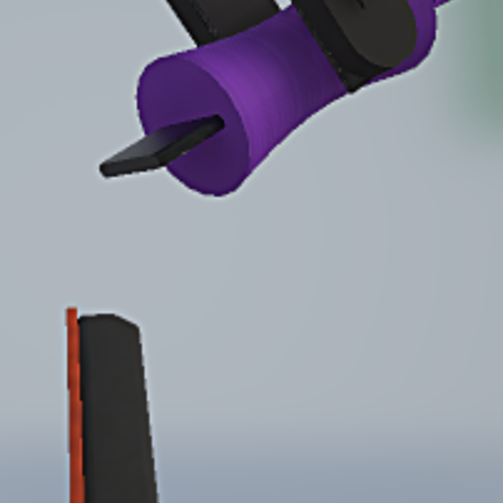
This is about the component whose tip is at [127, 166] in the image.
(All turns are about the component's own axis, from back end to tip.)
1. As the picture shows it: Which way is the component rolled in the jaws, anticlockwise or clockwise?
Clockwise

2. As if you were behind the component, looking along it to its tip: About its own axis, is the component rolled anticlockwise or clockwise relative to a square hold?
Anticlockwise
